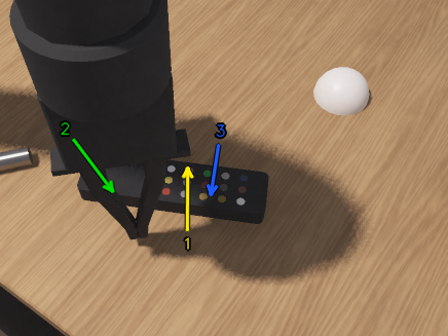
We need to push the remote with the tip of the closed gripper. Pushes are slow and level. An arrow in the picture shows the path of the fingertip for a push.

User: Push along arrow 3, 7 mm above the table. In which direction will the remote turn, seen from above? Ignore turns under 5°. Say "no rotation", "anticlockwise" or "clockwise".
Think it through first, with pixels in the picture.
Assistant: The push goes from (218, 145) to (211, 194).
In the picture, it goes mostly down.
The center of mass is at (173, 186).
The push's line passes right of the center of mass.
Pushing down, right of the center of mass, turns it clockwise.
Answer: clockwise
